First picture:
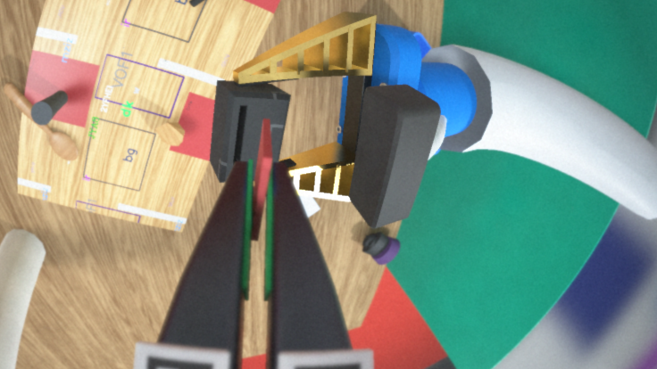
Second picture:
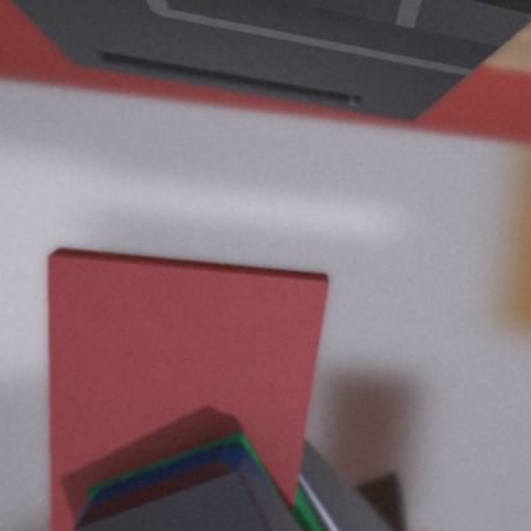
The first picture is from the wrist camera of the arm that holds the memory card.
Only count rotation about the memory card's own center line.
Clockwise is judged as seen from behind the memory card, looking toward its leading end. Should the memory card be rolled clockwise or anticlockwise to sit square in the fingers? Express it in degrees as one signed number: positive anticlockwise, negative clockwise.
6.4
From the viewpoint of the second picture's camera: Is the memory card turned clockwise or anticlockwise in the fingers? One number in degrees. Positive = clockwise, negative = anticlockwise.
-6.4
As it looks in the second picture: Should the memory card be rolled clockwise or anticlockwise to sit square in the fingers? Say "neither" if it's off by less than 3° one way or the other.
clockwise
